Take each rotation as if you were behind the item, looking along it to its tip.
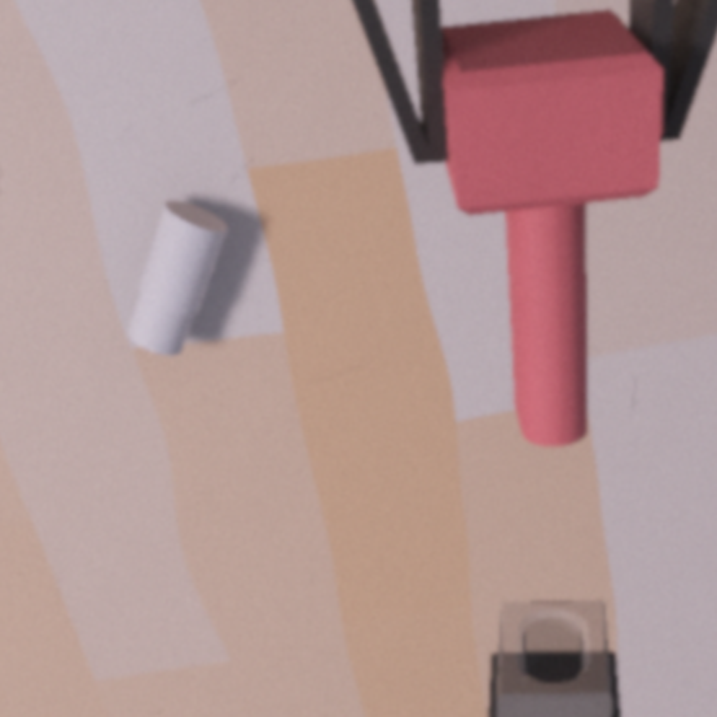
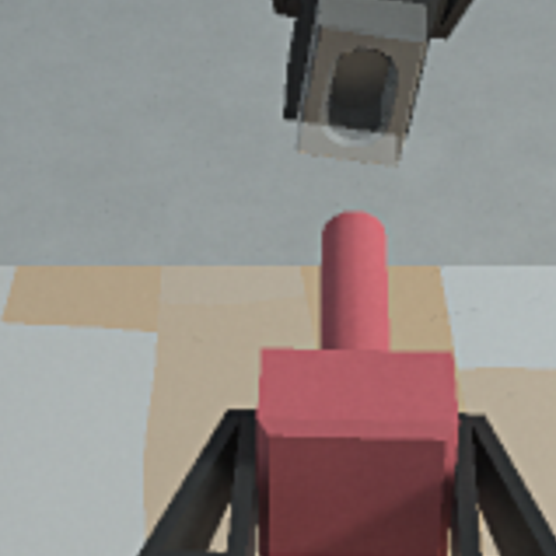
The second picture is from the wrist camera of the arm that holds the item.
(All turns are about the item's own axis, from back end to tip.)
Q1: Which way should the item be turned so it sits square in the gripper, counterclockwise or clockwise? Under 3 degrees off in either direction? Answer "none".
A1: none

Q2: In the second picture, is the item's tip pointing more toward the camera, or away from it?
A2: Away

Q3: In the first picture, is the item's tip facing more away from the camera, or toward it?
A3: Away
